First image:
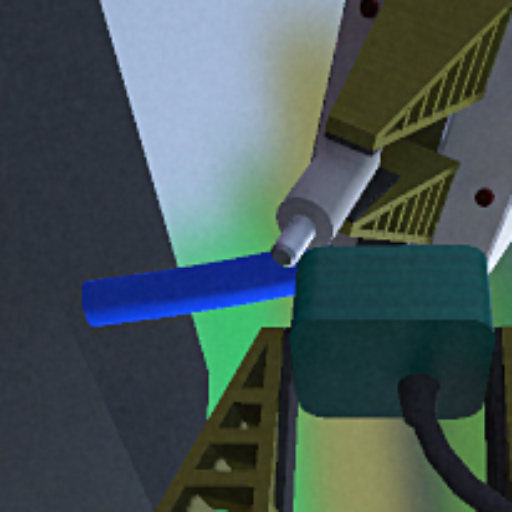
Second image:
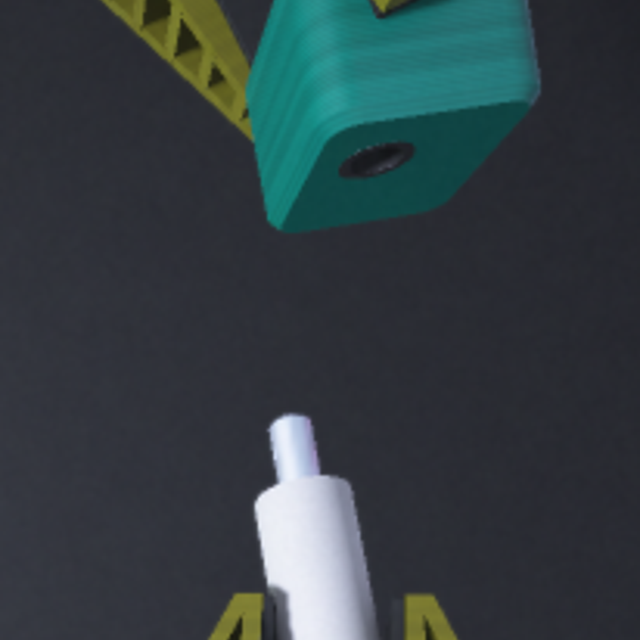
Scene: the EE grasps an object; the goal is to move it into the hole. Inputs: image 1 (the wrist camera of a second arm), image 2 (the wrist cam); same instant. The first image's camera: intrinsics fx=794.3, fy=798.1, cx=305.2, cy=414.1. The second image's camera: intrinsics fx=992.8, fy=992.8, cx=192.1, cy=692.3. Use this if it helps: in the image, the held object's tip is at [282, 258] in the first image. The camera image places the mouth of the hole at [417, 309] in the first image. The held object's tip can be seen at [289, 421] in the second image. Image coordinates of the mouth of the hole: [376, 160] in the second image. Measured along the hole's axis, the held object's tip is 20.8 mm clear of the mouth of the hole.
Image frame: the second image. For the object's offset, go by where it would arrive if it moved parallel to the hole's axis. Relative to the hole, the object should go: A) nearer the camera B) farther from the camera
A
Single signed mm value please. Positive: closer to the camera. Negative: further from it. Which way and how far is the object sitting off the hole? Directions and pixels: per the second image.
-21.5
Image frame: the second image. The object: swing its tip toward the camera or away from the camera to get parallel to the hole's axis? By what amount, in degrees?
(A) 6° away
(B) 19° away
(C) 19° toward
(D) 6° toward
C
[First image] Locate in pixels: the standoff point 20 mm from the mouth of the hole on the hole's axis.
[415, 227]
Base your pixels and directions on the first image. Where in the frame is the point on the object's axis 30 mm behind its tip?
[339, 173]
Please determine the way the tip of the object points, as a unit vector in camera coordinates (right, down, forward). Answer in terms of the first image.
[-0.39, 0.71, -0.58]
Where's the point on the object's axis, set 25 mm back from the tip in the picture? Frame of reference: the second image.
[321, 601]
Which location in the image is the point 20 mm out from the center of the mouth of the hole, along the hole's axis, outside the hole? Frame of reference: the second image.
[409, 354]
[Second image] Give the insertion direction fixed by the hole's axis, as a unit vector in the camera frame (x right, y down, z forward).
[-0.19, -0.98, -0.09]
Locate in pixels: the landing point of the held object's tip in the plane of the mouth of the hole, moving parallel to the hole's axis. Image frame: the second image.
[259, 259]
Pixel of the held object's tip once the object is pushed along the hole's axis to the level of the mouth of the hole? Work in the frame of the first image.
[271, 340]
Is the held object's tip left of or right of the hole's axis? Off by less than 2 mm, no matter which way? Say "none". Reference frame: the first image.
left
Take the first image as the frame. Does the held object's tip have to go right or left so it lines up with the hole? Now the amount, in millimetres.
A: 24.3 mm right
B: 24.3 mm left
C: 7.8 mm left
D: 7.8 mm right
A
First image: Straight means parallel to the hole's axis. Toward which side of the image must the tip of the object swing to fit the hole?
Right
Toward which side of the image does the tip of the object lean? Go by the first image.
Left
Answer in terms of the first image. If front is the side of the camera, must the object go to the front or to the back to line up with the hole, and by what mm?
To the front, 9.7 mm.
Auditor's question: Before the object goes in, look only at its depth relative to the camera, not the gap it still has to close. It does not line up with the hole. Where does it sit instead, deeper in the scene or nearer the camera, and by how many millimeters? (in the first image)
Deeper in the scene, 9.7 mm
